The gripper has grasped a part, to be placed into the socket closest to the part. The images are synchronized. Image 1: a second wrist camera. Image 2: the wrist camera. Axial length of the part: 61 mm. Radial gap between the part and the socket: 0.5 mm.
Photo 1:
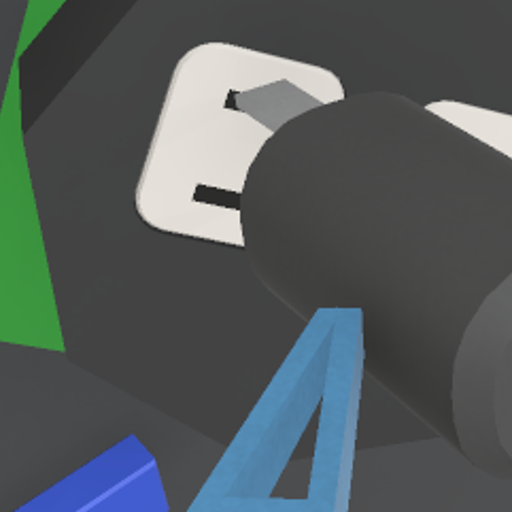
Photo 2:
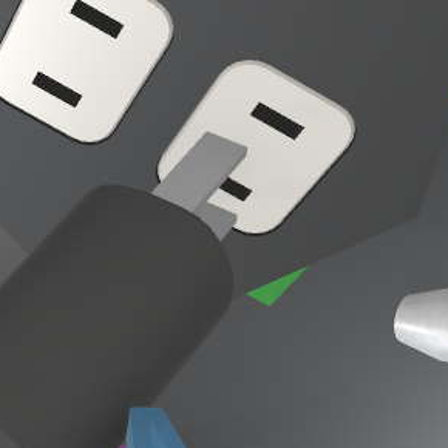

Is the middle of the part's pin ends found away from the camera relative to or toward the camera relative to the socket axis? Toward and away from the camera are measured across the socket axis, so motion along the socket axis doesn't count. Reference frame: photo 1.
Toward
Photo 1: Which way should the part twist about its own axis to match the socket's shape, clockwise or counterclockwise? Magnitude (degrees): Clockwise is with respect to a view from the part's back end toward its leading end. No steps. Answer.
Clockwise, 24°
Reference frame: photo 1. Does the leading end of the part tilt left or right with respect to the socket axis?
Left
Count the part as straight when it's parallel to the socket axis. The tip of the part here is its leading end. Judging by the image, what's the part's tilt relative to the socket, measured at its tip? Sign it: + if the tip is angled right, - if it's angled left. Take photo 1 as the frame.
-20°
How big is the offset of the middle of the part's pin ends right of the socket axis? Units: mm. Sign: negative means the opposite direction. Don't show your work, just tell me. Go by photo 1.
+3
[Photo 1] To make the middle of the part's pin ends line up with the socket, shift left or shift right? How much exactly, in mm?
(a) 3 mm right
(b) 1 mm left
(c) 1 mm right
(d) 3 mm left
d
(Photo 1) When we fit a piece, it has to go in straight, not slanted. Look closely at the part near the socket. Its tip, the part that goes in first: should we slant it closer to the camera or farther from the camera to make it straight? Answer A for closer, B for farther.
A
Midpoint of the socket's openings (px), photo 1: (239, 152)
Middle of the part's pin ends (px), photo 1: (266, 143)
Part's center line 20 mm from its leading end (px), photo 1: (353, 204)
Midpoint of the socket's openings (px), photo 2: (251, 153)
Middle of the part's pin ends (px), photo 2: (223, 176)
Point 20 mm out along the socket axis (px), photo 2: (225, 243)
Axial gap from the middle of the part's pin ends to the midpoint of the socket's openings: 3 mm
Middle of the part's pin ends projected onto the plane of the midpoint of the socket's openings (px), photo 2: (227, 164)
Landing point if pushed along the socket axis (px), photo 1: (263, 131)
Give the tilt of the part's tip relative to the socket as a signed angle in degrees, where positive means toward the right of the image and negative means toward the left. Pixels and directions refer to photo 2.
+19°
